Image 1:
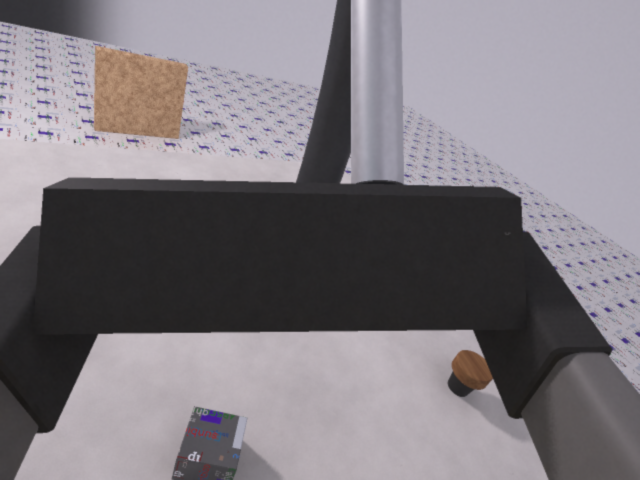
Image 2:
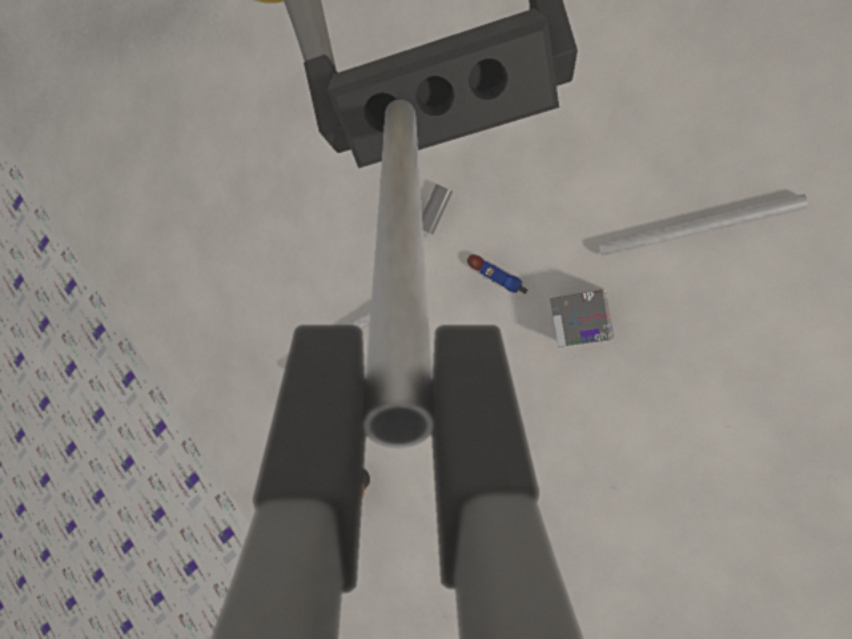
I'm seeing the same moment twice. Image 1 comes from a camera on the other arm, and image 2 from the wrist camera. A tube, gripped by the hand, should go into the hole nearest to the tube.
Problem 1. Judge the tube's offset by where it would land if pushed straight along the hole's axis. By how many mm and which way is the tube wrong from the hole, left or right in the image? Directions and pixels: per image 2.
6 mm right

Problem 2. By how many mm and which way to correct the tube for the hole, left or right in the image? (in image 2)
6 mm left
